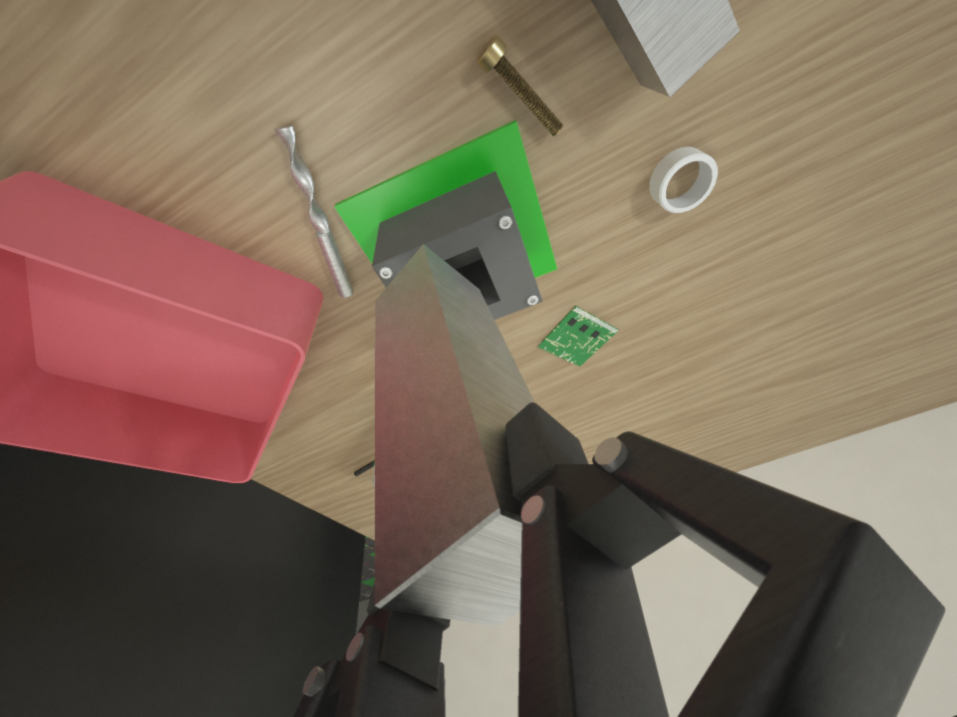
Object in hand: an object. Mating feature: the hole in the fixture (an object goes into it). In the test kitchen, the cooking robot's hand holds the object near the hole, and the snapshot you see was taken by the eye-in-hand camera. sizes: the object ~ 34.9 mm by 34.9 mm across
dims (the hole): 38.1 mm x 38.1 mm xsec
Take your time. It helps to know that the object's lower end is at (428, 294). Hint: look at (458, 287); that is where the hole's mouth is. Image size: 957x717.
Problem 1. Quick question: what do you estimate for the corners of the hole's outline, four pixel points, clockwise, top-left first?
(413, 273), (477, 246), (500, 300), (442, 323)
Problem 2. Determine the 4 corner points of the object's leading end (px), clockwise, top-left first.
(423, 245), (477, 289), (432, 336), (377, 299)
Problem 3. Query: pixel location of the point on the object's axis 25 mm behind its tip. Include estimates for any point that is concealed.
(434, 320)
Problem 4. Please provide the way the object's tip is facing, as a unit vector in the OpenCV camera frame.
[-0.21, -0.57, 0.79]
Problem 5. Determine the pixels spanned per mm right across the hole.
1.8
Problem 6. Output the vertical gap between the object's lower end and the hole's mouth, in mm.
32.8
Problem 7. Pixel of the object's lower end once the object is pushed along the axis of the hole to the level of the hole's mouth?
(427, 260)
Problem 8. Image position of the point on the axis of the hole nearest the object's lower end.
(463, 322)
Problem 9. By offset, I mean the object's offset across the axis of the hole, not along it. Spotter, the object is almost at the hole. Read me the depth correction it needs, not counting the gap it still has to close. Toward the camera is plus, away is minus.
-18.4 mm
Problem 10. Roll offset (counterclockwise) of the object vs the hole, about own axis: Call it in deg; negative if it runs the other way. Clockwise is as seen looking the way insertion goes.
+23
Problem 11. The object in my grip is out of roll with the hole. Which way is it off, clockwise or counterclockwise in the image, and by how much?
Counterclockwise, by 23°.
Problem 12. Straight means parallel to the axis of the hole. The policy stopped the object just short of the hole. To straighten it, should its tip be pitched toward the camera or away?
Its tip should be pitched toward the camera.
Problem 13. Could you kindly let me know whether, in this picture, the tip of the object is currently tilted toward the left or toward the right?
The tip is tilted toward the left.
